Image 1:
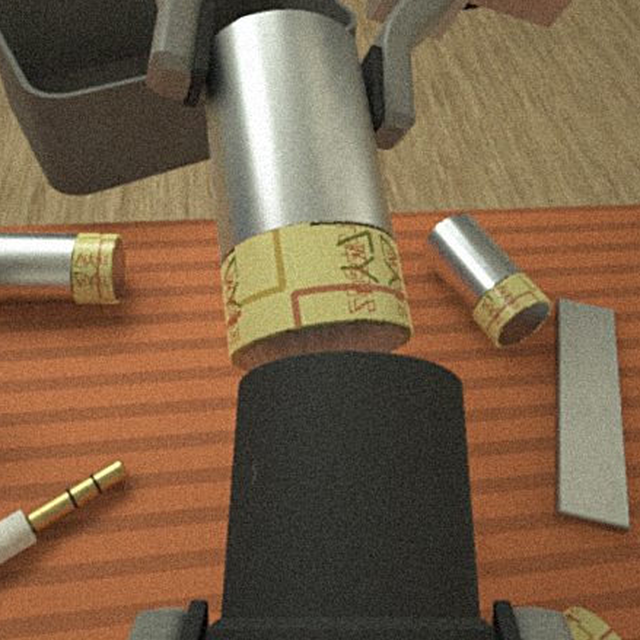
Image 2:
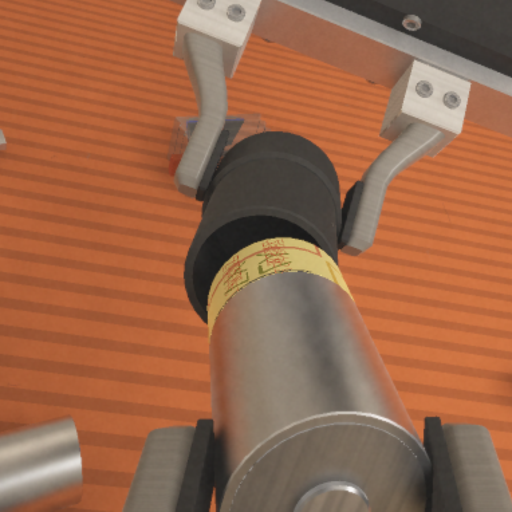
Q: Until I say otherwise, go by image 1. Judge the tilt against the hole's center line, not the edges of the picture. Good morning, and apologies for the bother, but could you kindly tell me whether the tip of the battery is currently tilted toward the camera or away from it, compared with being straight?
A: Away
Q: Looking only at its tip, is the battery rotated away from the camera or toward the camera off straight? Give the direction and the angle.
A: Away from the camera, 5.6°
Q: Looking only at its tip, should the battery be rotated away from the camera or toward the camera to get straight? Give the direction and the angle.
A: Toward the camera, 5.6°
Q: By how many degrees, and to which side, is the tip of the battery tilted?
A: 9.1° to the right
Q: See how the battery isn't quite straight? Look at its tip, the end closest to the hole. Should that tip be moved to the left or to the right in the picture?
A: Left
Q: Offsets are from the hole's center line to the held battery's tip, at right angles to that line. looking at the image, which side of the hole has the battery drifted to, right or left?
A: left
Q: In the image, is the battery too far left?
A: Yes
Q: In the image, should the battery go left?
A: No
